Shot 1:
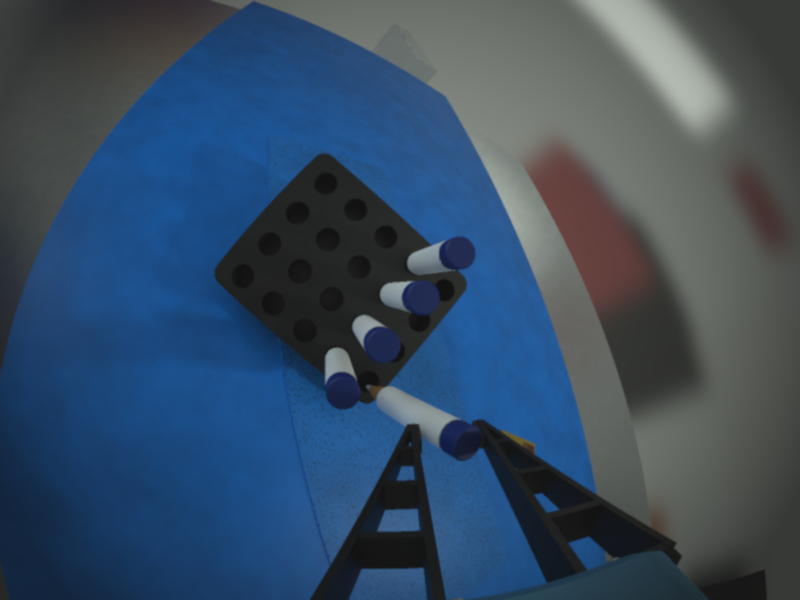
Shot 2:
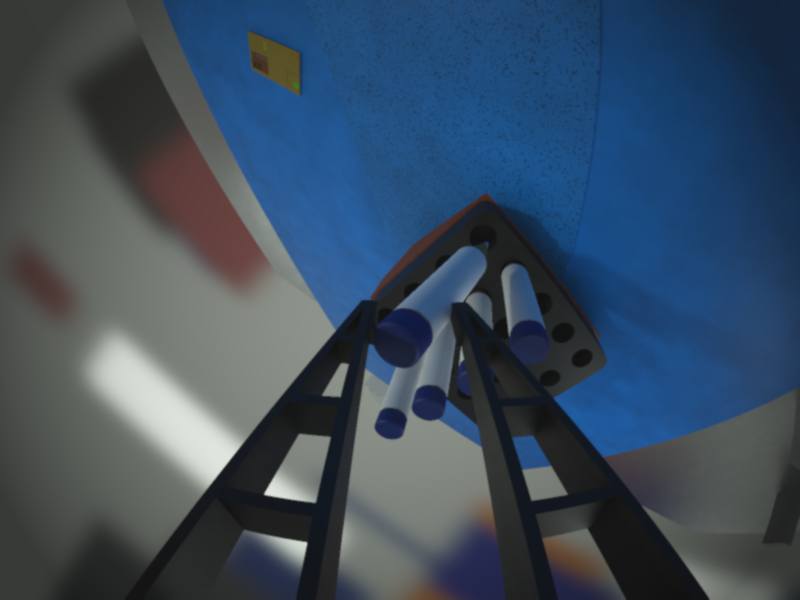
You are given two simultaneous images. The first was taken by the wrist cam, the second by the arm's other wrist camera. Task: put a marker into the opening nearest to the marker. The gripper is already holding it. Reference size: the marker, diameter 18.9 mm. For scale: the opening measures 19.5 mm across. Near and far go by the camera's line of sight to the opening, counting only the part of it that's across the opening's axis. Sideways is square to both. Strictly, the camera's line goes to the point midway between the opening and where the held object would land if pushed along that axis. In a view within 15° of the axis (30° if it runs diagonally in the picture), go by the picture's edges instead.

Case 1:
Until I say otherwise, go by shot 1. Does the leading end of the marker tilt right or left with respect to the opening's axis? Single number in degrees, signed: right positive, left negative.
-15
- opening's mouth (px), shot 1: (368, 381)
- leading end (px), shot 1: (367, 386)
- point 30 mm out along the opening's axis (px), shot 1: (373, 393)
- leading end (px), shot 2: (487, 243)
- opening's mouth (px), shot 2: (483, 237)
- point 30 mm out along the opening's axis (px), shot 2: (484, 251)
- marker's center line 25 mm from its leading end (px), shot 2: (476, 255)
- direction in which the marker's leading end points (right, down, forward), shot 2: [0.48, -0.43, 0.77]
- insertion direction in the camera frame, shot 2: [0.22, -0.46, 0.86]
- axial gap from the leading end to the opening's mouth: 12.1 mm
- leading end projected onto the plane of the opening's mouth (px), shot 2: (486, 238)
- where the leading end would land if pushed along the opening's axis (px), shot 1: (365, 382)
